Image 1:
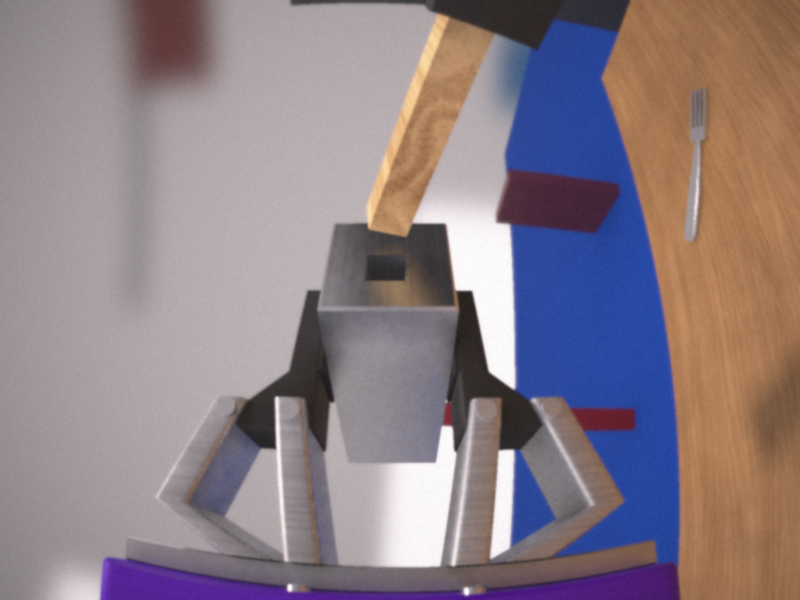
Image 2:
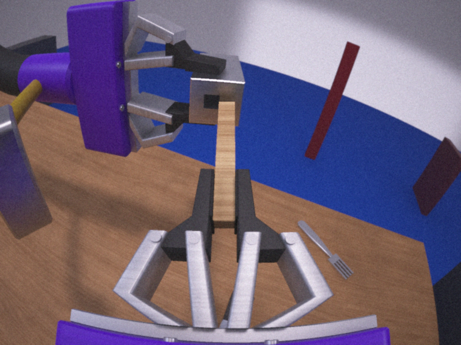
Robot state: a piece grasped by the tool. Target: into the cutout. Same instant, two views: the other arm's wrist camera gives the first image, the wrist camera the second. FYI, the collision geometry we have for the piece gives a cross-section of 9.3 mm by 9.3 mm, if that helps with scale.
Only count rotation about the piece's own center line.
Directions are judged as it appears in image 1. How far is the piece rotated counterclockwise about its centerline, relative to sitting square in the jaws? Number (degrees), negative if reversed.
0
